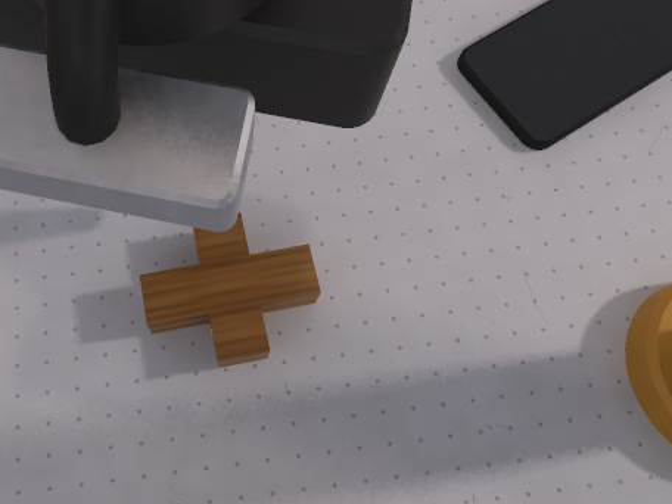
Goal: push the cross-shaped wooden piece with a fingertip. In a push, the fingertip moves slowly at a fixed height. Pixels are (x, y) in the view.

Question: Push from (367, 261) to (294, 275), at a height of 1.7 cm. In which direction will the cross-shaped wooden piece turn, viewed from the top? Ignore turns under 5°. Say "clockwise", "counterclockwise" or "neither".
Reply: neither

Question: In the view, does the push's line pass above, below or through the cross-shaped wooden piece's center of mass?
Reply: Through it

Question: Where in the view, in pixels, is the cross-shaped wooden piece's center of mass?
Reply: (229, 289)
